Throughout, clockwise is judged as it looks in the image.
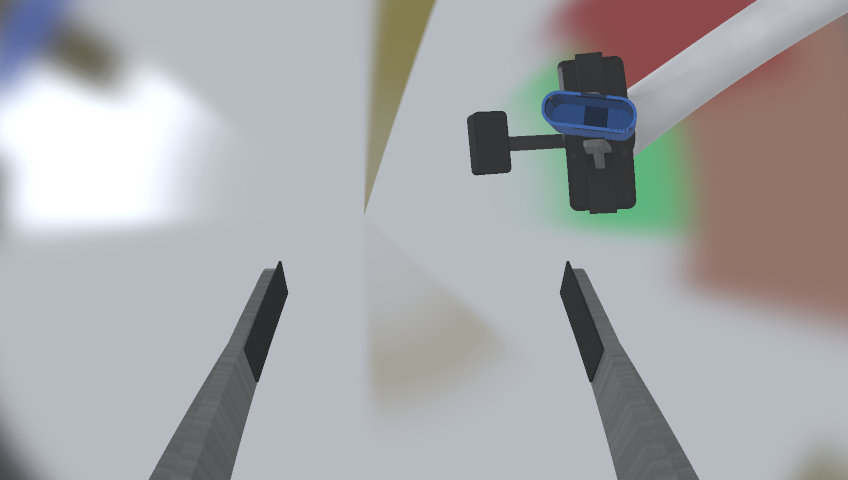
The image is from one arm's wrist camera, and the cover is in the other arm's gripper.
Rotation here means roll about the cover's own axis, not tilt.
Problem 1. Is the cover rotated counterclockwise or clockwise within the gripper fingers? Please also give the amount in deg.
11 deg clockwise

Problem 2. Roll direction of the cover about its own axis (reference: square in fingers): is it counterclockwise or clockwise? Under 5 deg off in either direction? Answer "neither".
Clockwise
